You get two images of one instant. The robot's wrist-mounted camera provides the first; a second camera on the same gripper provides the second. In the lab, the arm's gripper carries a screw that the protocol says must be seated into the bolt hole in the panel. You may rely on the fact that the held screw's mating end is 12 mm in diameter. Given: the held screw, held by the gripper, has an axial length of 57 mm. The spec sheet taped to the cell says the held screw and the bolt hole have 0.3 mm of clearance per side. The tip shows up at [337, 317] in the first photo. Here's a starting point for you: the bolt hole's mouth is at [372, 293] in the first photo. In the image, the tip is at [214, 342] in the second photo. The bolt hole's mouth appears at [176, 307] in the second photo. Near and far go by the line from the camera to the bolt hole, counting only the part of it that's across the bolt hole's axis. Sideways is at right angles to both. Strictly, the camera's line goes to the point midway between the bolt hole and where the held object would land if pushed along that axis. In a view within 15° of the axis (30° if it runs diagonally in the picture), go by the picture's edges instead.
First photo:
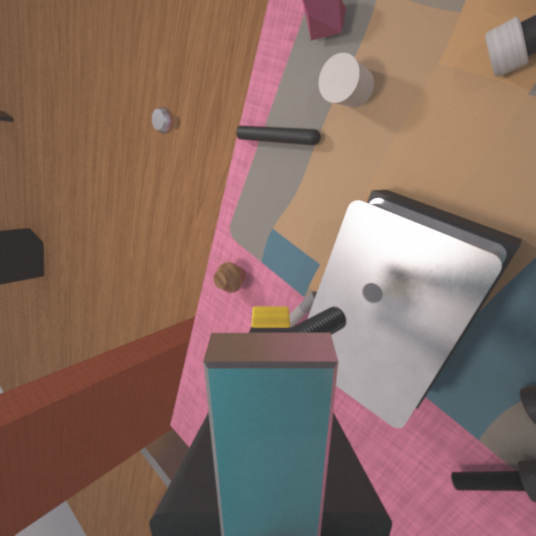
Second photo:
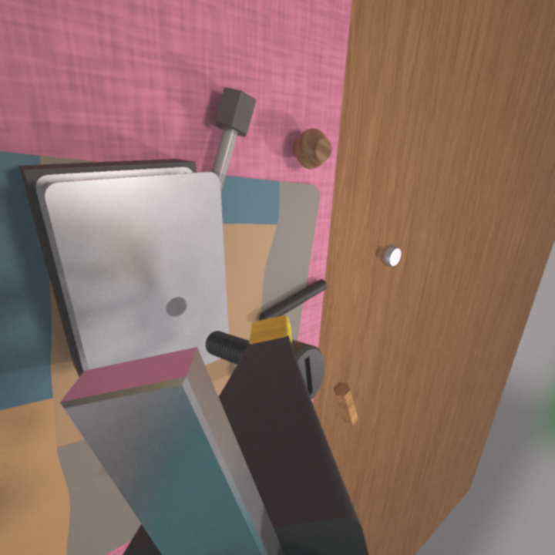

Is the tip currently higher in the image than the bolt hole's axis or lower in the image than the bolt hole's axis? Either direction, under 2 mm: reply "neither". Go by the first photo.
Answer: neither
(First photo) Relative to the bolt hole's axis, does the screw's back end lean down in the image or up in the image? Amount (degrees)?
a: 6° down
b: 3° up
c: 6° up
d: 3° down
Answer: a
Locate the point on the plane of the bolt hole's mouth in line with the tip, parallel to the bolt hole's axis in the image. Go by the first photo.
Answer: [372, 293]
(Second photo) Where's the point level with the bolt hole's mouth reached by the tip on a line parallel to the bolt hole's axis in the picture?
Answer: [176, 307]
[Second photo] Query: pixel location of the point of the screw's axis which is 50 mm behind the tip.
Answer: [294, 371]
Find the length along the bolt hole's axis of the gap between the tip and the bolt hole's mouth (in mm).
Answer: 45.5 mm
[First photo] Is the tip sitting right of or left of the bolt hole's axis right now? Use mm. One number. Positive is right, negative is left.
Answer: +0.3
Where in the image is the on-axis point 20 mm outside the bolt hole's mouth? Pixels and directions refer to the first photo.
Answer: [358, 302]
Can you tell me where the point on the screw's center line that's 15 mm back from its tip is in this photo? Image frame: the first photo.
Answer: [316, 328]
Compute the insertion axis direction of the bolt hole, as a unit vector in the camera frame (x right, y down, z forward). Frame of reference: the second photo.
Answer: [-0.62, -0.31, 0.72]
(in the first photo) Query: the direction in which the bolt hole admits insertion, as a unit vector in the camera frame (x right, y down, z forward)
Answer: [0.61, -0.20, 0.77]
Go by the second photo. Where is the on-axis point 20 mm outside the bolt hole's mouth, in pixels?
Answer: [191, 321]
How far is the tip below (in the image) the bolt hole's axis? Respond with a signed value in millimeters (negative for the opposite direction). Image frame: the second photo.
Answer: +0.3
